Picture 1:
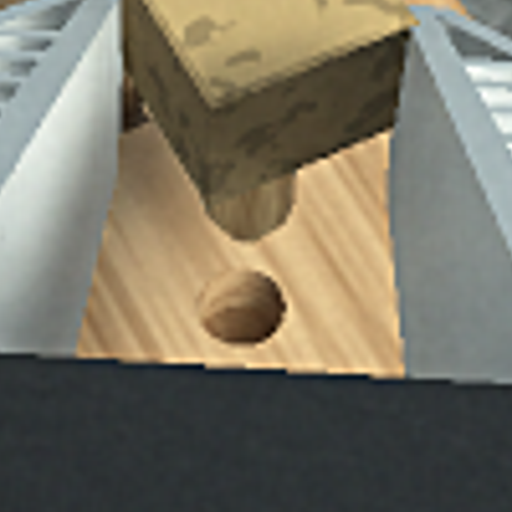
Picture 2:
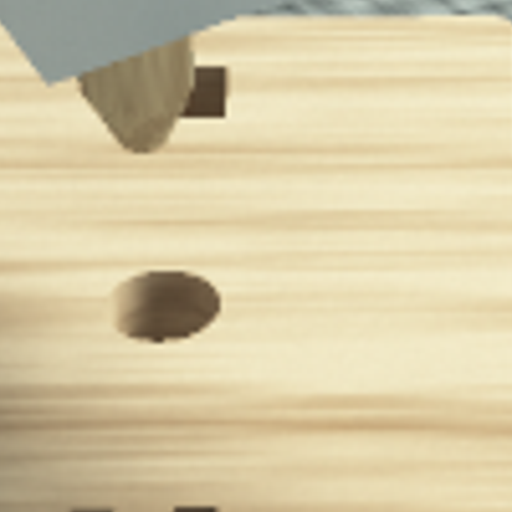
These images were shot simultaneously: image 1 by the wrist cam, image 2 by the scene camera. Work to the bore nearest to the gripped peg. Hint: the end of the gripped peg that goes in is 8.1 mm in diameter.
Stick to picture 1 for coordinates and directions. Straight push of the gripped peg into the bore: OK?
Yes. It's lined up and straight, so slide it straight in.
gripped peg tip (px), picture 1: [246, 227]
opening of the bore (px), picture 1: [241, 306]
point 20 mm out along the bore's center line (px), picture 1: [248, 196]
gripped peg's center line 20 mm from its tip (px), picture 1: [253, 102]
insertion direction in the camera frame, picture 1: [-0.06, 0.60, 0.80]
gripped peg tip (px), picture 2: [143, 138]
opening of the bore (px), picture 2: [162, 305]
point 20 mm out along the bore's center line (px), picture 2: [137, 74]
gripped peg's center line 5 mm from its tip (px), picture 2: [137, 78]
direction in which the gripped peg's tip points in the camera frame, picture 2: [-0.01, 0.69, 0.72]
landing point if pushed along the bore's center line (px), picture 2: [161, 305]
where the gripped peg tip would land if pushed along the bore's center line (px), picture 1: [241, 306]
